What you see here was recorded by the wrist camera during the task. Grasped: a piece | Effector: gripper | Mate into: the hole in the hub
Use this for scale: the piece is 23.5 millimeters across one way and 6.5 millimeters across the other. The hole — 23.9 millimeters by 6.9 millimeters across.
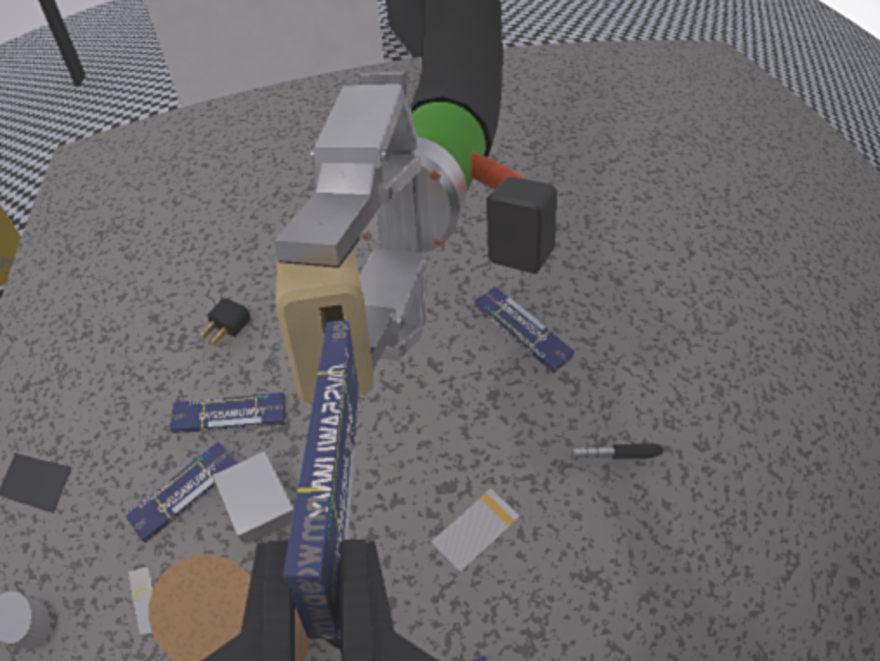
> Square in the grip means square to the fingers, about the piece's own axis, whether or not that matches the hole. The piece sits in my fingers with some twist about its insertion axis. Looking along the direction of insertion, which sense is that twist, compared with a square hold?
Counterclockwise

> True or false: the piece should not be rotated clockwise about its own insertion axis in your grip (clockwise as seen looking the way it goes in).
False

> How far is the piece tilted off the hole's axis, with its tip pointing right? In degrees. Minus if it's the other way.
8

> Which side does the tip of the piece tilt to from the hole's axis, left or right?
Right

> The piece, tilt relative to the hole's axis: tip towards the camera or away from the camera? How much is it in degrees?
Away, 7°

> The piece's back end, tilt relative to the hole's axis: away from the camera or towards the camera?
Towards

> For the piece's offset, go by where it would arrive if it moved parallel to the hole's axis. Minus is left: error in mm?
1.6 mm

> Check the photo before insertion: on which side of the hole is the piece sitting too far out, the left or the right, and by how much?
The right, 1.6 mm

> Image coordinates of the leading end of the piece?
[343, 354]

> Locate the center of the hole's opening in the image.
[335, 337]

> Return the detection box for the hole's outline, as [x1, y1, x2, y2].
[319, 304, 351, 367]

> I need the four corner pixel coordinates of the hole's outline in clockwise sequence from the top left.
[319, 308], [341, 304], [351, 364], [330, 367]

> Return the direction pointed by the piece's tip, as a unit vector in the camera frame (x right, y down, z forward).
[0.10, -0.53, 0.84]

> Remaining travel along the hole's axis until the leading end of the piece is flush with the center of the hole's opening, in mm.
8.9 mm

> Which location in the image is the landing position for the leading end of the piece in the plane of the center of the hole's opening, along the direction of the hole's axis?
[340, 336]

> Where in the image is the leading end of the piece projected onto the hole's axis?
[338, 355]

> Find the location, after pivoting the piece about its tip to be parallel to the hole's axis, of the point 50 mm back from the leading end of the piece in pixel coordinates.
[361, 489]

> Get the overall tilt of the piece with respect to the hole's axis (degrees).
10°
